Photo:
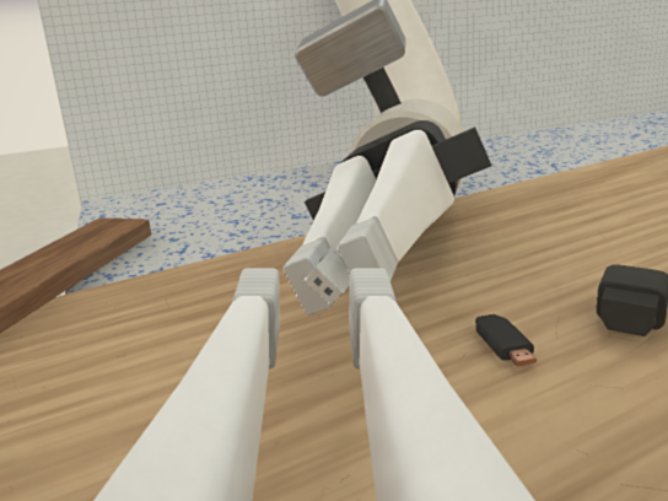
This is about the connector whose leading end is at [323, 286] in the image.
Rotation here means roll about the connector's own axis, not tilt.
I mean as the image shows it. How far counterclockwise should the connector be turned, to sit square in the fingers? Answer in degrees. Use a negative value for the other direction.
-24
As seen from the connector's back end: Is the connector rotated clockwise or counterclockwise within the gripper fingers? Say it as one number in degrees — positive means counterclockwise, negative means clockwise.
-24
